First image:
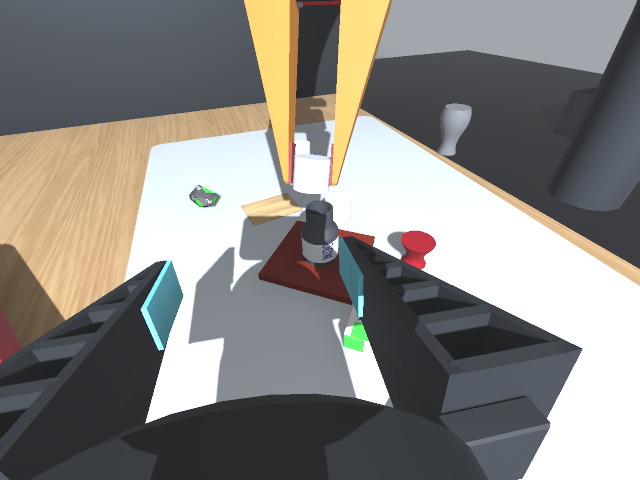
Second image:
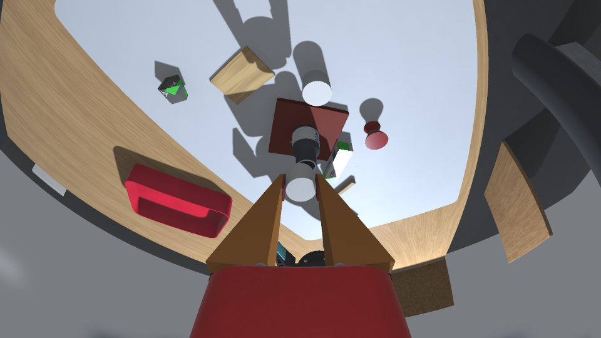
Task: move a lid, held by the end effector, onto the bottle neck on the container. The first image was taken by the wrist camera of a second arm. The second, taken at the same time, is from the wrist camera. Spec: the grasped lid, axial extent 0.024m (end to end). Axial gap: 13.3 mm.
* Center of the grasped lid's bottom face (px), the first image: (310, 189)
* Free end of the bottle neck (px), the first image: (319, 207)
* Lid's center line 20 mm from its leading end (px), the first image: (312, 162)
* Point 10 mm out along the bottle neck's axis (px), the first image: (319, 196)
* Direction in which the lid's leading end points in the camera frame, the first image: [-0.09, 0.91, 0.40]
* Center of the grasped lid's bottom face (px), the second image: (299, 174)
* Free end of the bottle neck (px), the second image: (306, 166)
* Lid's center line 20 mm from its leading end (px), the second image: (301, 187)
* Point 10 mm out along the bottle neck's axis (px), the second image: (306, 174)
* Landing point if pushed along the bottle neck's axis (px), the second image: (299, 164)
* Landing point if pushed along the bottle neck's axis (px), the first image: (311, 204)
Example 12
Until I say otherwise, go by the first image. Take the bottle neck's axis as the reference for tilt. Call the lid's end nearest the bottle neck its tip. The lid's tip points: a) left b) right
a
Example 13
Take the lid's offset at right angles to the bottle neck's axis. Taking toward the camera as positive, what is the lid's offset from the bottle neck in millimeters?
-4.4 mm
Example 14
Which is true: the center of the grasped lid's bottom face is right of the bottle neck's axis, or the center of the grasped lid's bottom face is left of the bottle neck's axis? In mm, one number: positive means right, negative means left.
-6.1
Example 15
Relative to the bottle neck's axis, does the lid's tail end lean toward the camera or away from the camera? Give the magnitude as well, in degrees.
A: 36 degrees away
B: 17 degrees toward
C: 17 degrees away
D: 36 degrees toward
C
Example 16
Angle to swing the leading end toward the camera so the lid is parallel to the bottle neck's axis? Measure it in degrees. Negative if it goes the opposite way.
-17
